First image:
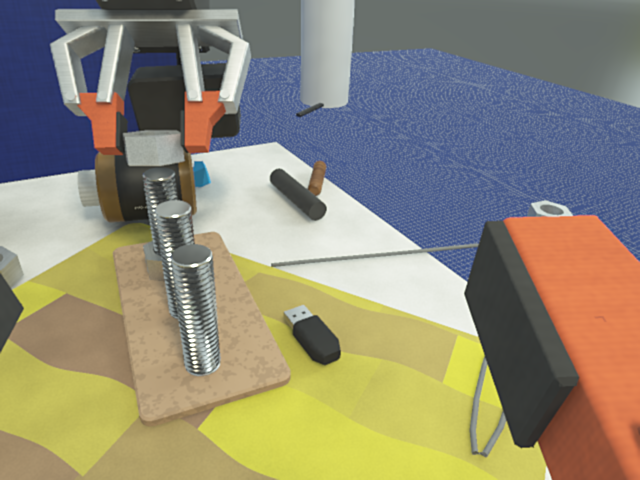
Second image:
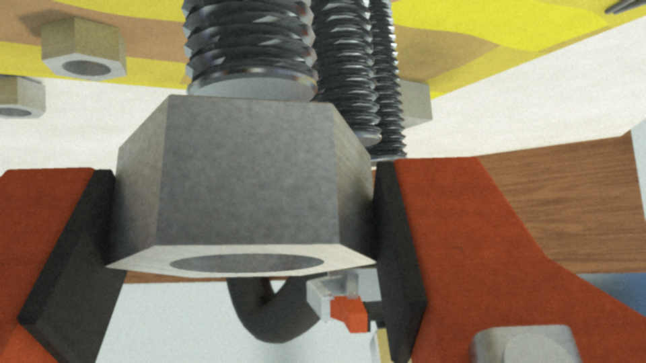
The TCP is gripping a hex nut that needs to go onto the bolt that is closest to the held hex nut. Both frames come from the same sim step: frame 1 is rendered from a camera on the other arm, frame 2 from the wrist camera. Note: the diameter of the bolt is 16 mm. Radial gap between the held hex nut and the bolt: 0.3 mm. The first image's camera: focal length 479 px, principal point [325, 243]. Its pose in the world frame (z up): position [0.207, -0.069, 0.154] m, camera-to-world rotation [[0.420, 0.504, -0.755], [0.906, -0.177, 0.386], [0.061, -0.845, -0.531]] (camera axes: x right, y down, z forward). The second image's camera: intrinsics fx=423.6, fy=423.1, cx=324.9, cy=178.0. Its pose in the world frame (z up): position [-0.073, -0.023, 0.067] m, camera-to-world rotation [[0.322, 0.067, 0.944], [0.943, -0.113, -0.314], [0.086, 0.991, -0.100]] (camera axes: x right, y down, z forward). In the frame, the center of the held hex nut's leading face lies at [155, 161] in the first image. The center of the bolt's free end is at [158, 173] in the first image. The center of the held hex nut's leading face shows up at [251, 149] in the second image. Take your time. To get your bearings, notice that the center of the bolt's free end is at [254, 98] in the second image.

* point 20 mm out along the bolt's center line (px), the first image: [153, 134]
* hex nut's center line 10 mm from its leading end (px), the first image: [152, 140]
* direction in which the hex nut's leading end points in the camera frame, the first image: [0.01, 0.94, 0.34]
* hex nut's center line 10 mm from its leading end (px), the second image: [249, 232]
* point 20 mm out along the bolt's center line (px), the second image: [266, 264]
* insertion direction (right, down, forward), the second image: [-0.09, -0.99, 0.10]
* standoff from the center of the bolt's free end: 6.3 mm
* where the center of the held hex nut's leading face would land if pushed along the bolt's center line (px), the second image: [247, 98]
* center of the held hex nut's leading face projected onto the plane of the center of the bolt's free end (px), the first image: [157, 173]

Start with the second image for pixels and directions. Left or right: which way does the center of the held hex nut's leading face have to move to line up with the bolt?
right

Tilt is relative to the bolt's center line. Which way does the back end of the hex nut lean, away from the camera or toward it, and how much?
Toward the camera, 12.1 degrees.

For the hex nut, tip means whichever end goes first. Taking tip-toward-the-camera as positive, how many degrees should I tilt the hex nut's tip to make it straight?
12.1 degrees

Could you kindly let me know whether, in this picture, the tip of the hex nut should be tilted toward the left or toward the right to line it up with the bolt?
The tip should be tilted toward the left.

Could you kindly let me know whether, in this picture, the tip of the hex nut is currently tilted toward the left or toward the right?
The tip is tilted toward the right.
